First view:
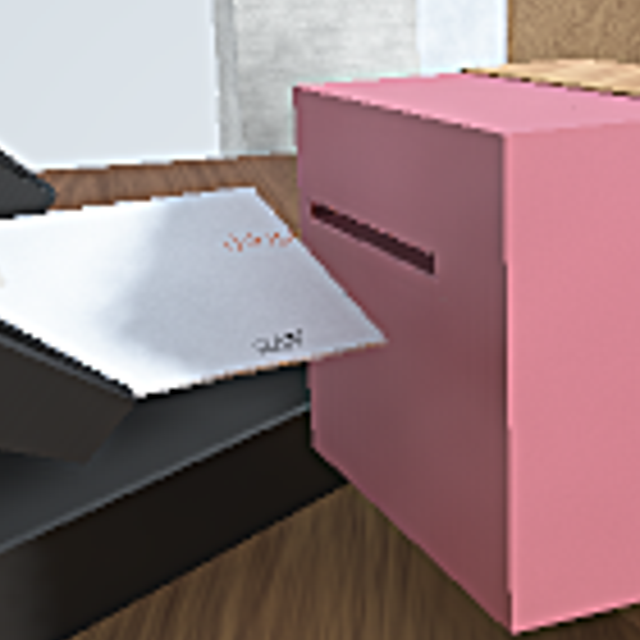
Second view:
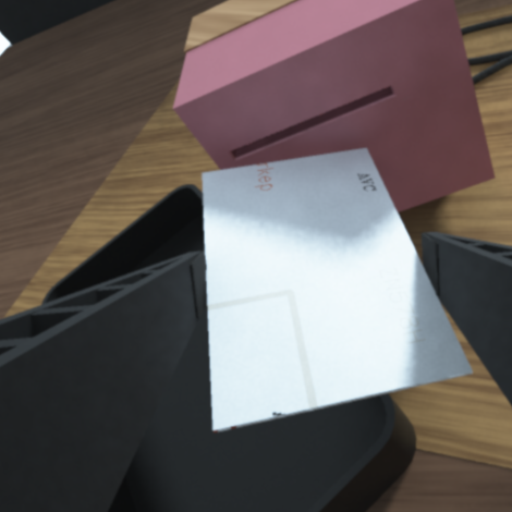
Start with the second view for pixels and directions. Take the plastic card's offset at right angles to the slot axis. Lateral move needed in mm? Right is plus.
8.3 mm
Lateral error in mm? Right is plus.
-8.3 mm
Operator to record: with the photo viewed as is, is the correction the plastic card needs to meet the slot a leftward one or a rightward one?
Rightward
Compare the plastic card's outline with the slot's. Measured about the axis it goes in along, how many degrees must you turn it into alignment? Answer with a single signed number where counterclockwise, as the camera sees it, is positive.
+21 degrees
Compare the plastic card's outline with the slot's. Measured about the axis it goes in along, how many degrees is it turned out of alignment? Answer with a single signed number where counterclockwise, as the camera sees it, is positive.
-21 degrees
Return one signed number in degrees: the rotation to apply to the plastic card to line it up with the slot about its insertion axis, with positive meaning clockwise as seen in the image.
-21
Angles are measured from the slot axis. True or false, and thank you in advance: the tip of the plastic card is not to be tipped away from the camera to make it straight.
True
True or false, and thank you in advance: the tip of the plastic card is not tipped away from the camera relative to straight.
False
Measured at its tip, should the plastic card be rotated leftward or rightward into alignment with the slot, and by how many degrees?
Rightward, 7°
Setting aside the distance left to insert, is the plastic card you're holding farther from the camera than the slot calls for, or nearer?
Farther
